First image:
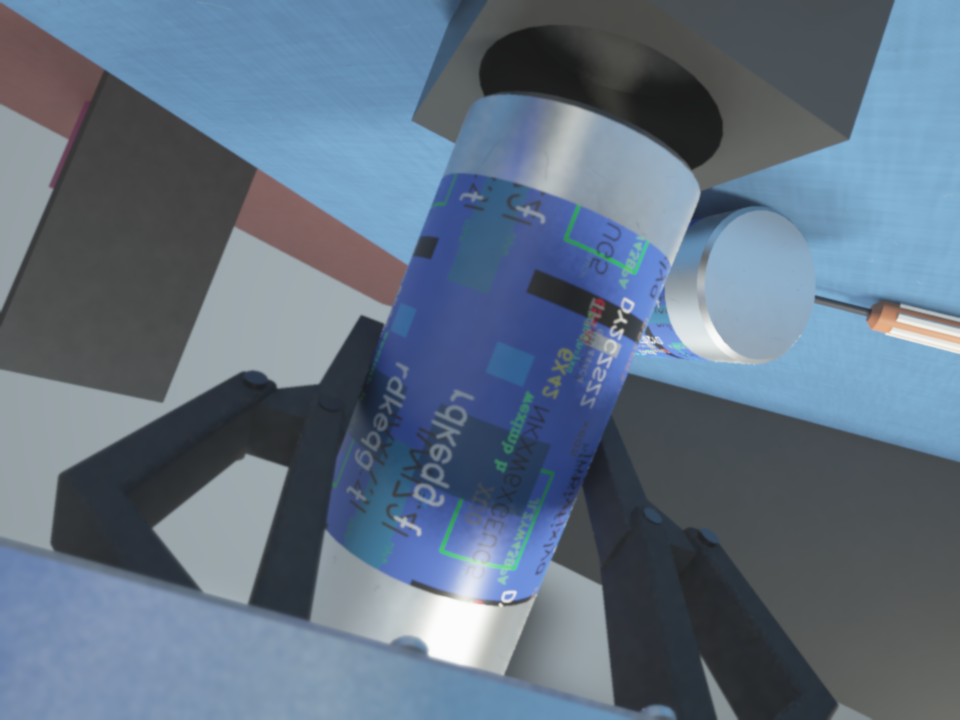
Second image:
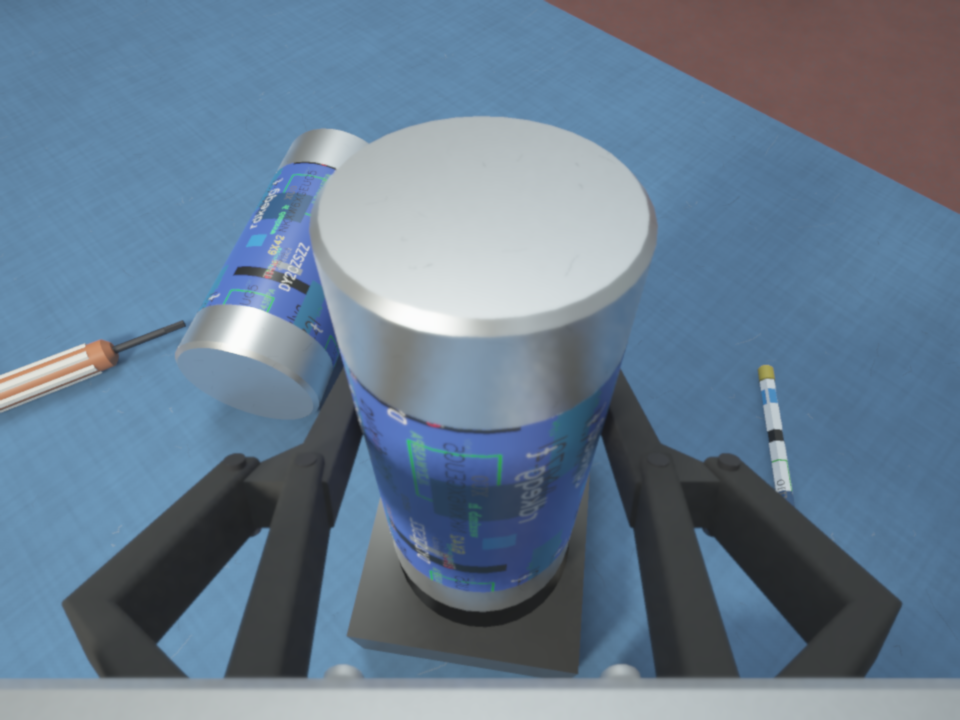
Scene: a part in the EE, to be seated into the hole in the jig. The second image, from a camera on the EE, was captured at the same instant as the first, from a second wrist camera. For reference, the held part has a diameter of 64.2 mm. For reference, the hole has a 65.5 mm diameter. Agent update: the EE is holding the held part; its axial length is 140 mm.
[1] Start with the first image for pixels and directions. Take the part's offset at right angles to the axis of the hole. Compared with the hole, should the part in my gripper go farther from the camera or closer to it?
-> It should go closer to the camera.
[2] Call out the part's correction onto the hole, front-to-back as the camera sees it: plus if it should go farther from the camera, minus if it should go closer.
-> -1.6 mm
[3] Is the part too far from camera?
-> Yes
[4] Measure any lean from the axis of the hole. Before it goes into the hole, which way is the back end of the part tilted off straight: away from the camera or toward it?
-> The back end is tilted 7° away from the camera.
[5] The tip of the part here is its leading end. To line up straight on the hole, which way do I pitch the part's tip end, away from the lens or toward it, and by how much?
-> Away from the lens, 7°
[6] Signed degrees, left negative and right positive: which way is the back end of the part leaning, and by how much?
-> -2°
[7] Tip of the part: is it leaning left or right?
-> Right.
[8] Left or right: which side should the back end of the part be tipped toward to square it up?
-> Right
